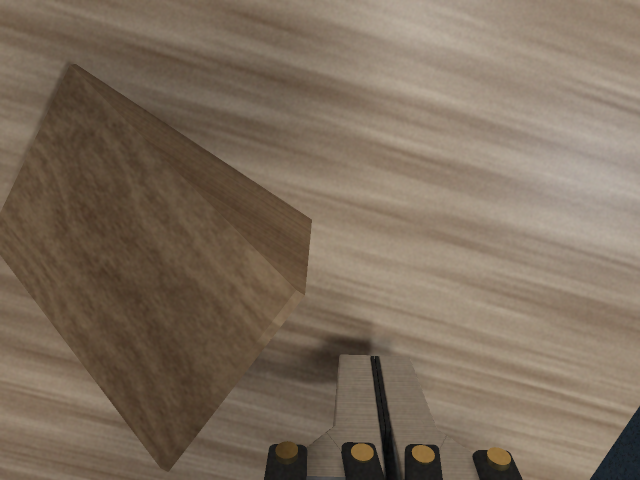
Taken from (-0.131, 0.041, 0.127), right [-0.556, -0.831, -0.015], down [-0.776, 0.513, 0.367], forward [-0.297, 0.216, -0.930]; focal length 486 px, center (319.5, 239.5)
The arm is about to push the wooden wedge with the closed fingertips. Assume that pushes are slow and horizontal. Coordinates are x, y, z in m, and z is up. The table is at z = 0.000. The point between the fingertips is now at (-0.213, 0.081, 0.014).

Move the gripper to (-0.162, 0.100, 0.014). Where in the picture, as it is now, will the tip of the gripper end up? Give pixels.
(207, 290)

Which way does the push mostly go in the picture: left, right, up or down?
left

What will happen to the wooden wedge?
It slides along with almost no turn.
